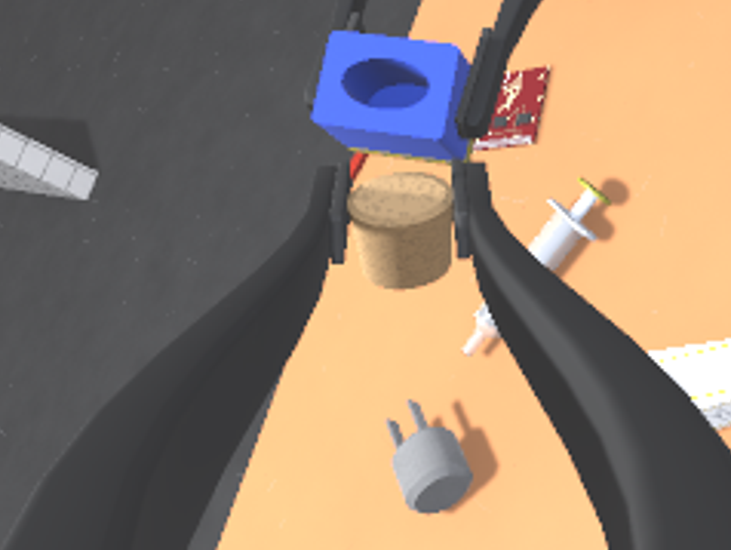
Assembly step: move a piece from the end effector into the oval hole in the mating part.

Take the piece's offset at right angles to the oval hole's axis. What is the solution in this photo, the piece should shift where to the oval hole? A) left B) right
A
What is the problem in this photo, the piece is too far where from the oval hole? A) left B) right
B
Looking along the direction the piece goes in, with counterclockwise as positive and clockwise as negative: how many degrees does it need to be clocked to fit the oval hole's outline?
-18.6°
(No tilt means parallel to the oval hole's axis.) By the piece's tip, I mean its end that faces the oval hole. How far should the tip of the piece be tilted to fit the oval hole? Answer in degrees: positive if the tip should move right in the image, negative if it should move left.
+13.1°
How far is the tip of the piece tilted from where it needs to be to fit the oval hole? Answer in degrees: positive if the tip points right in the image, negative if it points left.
-13.1°
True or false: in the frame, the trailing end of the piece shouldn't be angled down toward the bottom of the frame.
False
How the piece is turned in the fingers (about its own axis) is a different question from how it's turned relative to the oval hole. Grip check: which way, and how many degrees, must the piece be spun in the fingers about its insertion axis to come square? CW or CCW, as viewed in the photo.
CW 5.0°
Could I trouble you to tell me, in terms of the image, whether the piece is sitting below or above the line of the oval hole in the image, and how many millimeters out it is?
Below, 32 mm
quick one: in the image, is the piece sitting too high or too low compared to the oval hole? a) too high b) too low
b
